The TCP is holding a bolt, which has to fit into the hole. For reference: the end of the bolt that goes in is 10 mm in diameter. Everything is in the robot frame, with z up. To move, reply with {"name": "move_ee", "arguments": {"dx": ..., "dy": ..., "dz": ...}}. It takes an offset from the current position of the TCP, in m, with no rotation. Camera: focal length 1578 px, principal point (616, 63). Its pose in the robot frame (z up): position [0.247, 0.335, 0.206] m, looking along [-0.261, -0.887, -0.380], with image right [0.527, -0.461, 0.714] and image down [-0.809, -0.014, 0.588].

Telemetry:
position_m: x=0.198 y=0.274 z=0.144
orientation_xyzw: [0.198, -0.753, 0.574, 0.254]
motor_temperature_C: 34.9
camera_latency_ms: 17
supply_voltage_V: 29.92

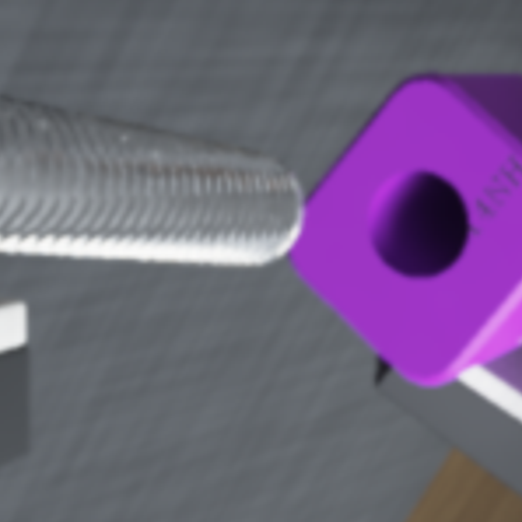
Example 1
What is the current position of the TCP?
x=0.198 y=0.274 z=0.144
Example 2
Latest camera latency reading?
17 ms
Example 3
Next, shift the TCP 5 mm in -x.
{"name": "move_ee", "arguments": {"dx": -0.005, "dy": 0.000, "dz": 0.000}}
